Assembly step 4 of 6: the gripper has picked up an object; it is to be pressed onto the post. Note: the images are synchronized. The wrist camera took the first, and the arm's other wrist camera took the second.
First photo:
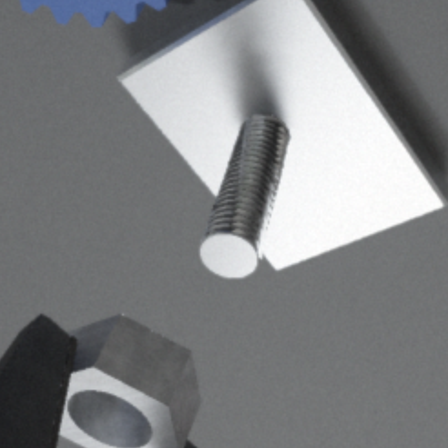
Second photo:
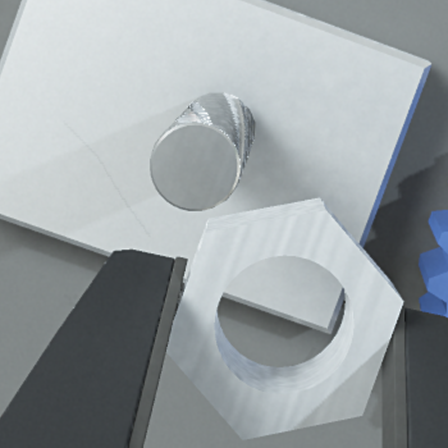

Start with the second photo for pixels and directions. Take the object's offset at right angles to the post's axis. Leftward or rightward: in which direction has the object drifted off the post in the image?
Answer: Rightward
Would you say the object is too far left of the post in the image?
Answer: No
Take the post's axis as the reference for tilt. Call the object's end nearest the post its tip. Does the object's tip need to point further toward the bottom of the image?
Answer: No
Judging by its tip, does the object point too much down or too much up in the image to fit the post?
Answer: down
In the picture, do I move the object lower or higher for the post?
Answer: Move it higher in the picture.
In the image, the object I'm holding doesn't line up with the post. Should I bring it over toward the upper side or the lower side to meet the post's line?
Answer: upper
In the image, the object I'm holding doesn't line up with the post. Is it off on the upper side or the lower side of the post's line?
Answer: lower
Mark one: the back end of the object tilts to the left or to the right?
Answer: right
